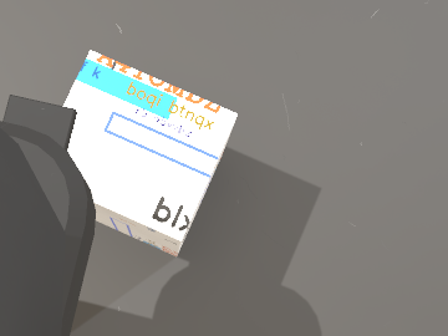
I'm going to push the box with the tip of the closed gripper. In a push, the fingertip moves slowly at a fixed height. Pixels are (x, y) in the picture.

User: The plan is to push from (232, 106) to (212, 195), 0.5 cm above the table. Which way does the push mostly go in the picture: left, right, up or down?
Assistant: down

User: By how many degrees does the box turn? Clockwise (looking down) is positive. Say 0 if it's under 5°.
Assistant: 39
